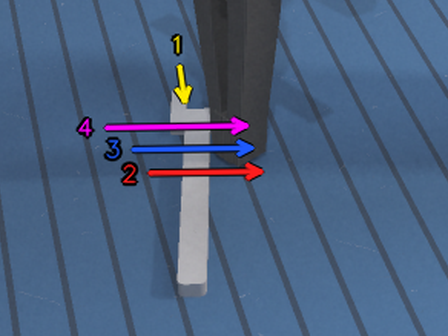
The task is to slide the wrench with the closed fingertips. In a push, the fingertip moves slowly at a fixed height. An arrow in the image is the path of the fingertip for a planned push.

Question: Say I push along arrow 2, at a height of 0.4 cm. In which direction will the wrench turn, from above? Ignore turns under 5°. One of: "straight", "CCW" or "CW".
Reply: CW
